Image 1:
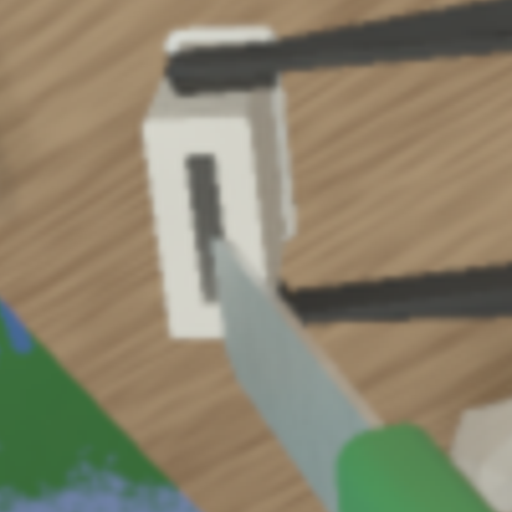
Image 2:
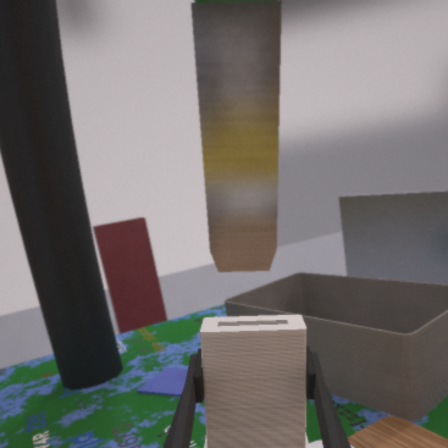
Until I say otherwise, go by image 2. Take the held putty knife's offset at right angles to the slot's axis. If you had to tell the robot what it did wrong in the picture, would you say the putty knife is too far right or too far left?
I'd say it's too far left.
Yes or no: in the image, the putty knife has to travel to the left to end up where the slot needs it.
No
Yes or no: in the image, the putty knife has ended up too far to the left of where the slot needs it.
Yes
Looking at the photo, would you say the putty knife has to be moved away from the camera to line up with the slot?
Yes
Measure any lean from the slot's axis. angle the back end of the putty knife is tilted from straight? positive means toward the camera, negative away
+19°
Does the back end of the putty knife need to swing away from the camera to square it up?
Yes
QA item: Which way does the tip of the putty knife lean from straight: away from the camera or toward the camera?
The tip leans 19° away from the camera.
